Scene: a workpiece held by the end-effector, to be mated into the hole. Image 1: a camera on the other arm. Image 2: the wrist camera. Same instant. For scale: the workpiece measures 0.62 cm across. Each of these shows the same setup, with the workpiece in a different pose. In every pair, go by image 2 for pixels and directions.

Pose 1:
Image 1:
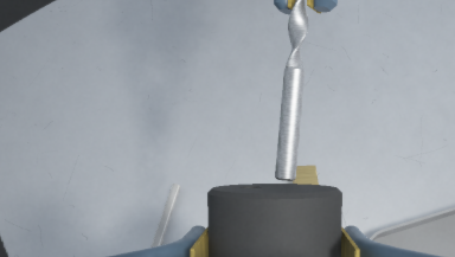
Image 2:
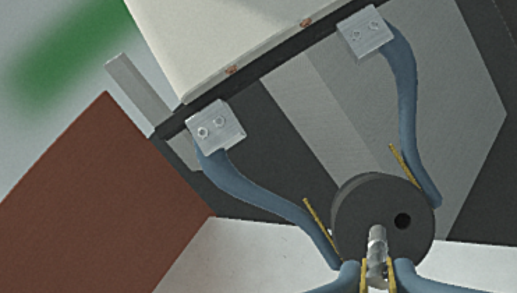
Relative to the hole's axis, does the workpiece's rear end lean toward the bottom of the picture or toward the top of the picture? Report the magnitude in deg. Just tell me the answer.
1.0 deg down
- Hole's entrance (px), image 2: (402, 221)
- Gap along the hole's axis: 0.002 m

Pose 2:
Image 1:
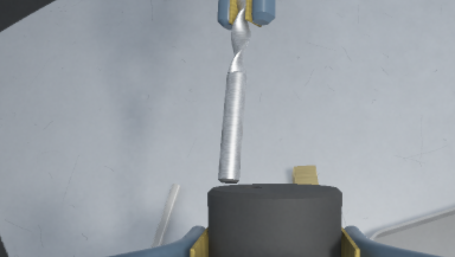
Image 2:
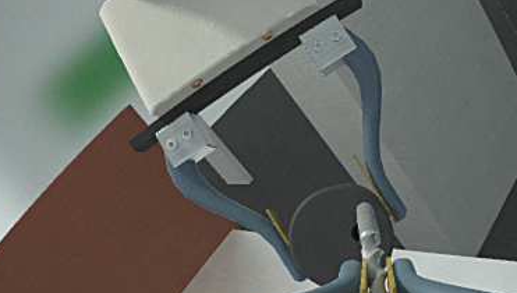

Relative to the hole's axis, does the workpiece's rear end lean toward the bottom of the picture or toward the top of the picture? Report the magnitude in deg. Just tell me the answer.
12.1 deg down
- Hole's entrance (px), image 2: (359, 232)
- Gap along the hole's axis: 0.002 m

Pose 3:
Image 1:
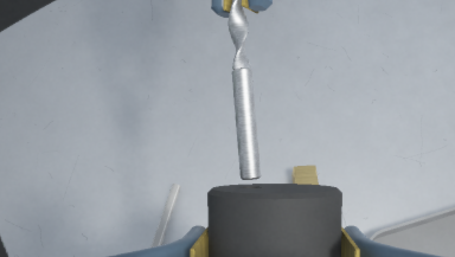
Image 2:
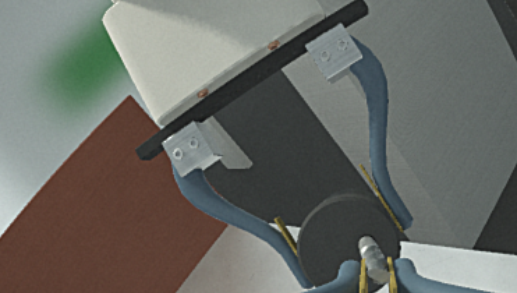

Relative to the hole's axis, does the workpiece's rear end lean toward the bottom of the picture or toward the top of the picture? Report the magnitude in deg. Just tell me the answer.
4.1 deg up
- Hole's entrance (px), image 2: (367, 243)
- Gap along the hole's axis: 0.002 m
